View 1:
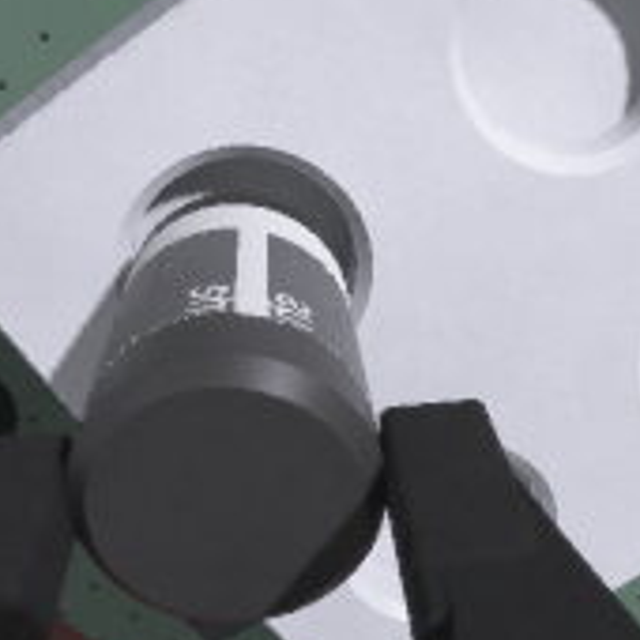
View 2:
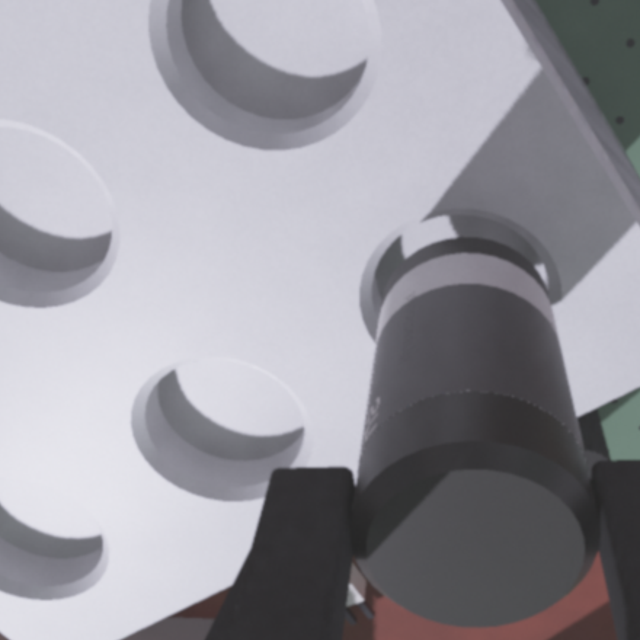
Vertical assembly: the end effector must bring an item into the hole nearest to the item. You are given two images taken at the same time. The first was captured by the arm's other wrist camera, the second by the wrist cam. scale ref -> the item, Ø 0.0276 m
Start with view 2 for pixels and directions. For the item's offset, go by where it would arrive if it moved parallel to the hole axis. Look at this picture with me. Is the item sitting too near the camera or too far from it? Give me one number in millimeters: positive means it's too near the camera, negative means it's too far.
+1.1 mm
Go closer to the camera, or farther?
Farther.
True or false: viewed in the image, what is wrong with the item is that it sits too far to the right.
True
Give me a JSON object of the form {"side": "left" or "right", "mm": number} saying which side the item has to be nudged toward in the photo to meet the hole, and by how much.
{"side": "left", "mm": 0.9}
